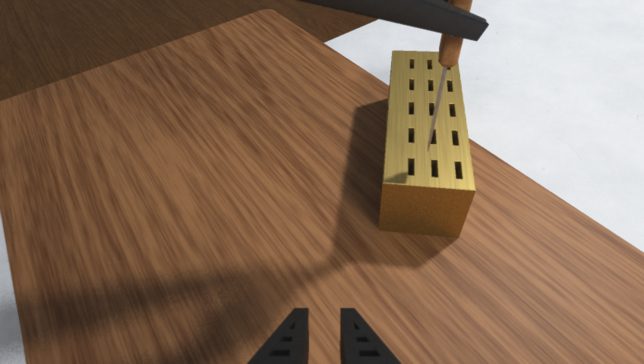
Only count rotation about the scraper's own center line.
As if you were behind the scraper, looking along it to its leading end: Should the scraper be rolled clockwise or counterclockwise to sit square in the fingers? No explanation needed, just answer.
counterclockwise

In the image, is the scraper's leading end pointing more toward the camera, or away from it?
away
